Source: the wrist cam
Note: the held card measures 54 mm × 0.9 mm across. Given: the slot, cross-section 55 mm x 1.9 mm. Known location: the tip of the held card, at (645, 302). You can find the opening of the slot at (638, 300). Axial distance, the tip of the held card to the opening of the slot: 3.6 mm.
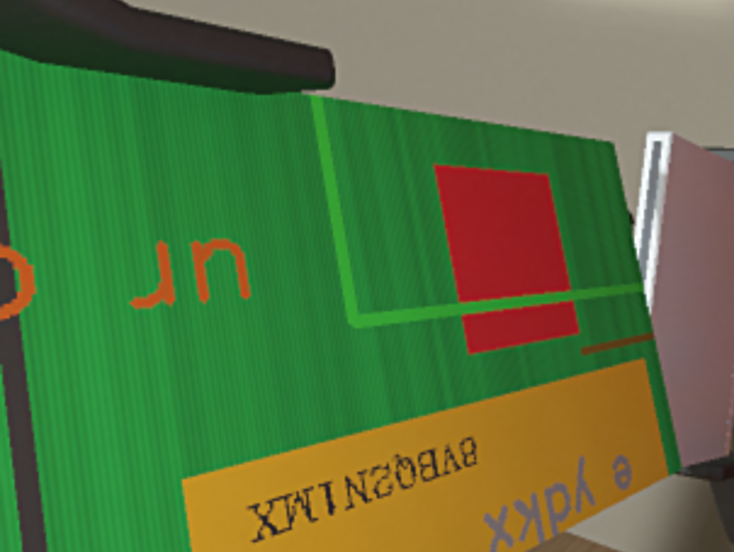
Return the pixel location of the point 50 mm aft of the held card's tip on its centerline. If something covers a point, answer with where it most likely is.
(389, 341)

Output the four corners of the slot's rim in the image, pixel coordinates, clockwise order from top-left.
(652, 143), (662, 143), (623, 466), (613, 465)

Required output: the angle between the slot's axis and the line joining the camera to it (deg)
32°

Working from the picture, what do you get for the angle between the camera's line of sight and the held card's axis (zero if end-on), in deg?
33°

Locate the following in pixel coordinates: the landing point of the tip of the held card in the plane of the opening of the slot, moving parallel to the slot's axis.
(657, 303)

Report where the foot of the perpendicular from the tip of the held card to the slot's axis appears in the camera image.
(626, 299)

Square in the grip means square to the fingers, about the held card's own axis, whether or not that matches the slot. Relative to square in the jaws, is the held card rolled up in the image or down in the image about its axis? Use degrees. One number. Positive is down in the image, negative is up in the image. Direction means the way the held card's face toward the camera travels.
-15

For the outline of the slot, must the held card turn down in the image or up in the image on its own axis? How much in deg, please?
down, 17°

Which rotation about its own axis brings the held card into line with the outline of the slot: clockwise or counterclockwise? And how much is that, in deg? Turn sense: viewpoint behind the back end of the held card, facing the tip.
clockwise, 17°

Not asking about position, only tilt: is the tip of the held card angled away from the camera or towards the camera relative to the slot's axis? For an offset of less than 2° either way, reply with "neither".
neither

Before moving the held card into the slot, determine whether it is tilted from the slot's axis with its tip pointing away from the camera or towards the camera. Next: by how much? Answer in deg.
towards, 1°

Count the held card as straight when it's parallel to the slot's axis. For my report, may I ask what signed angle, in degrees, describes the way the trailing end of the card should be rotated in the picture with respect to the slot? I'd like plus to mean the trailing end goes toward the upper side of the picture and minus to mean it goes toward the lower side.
+8°

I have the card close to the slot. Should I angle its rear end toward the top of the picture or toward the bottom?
Top

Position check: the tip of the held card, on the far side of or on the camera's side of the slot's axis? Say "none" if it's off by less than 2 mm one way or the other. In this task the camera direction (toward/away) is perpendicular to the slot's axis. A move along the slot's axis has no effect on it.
camera's side

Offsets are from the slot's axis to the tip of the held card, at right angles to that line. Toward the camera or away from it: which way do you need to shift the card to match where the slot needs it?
Away
